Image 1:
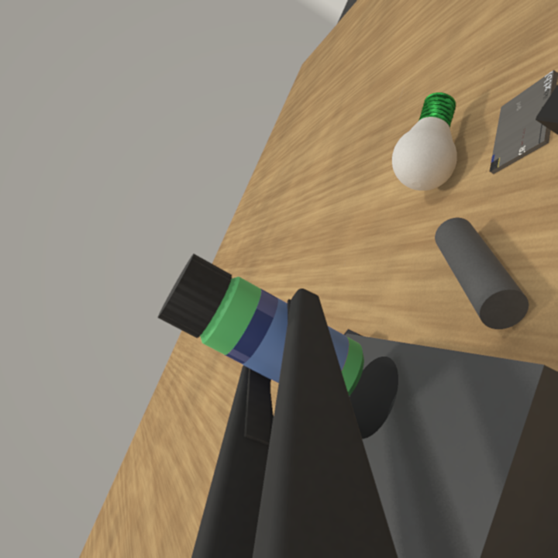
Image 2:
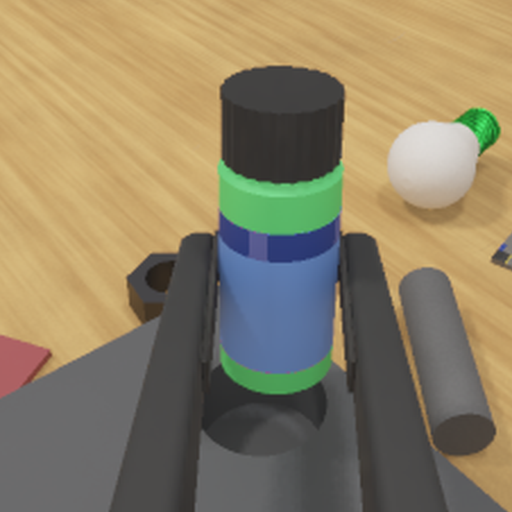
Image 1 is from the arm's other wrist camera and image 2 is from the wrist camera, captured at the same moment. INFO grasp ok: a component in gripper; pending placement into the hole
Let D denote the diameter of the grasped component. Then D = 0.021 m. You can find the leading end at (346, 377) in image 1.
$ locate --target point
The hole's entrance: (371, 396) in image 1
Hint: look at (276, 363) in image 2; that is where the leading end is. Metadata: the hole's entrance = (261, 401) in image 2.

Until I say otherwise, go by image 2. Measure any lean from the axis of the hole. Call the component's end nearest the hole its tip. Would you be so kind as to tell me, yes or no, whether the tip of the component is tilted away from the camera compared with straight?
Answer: No
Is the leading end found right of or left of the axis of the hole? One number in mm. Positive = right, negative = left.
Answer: 3.0
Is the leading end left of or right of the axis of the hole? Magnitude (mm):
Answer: Right, 3.0 mm
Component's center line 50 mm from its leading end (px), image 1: (196, 296)
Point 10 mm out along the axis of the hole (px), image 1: (343, 384)
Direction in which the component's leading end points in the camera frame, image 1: [0.85, 0.48, 0.20]
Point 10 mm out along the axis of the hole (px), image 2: (260, 365)
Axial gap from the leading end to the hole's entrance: 10.8 mm
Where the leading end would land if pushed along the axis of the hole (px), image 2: (276, 401)
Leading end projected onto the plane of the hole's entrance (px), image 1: (377, 390)
